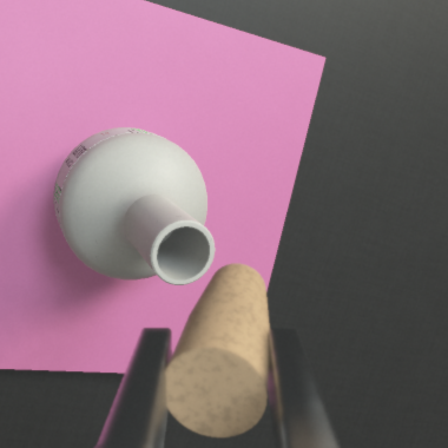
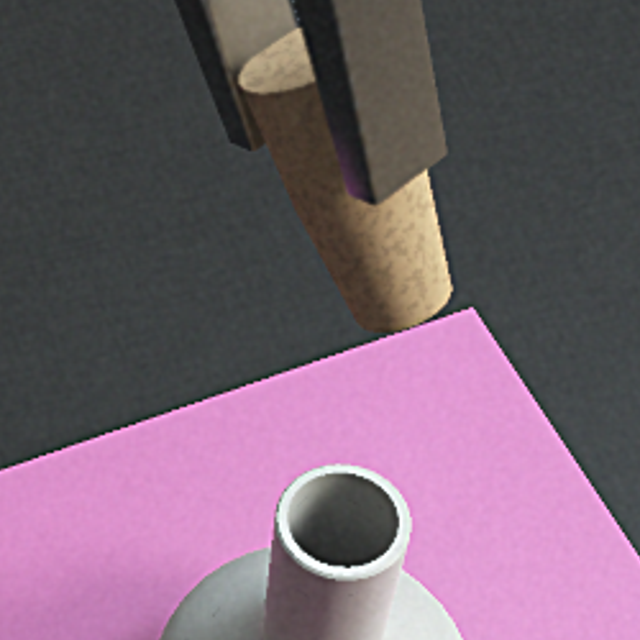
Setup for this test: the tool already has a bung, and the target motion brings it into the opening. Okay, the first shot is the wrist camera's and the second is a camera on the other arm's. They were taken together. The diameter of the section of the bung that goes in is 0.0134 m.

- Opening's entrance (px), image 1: [183, 253]
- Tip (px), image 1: [237, 289]
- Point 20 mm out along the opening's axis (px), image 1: [213, 282]
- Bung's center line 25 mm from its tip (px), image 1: [217, 375]
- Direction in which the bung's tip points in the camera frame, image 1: [0.15, -0.28, 0.95]
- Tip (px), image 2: [403, 302]
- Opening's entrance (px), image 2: [343, 519]
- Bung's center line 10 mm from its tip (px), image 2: [372, 221]
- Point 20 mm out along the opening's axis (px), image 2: [360, 425]
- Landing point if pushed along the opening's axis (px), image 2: [365, 489]
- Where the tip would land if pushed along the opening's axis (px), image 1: [177, 234]
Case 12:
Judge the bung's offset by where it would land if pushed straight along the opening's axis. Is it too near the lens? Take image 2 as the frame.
No
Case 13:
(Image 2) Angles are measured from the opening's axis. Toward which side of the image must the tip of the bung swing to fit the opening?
Left
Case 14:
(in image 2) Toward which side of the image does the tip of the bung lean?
Right
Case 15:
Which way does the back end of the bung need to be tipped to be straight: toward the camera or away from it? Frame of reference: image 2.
The back end needs to be tipped toward the camera.
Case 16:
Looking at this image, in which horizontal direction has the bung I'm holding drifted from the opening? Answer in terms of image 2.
To the right.
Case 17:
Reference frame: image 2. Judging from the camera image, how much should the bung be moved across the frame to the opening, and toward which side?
2 mm toward the left
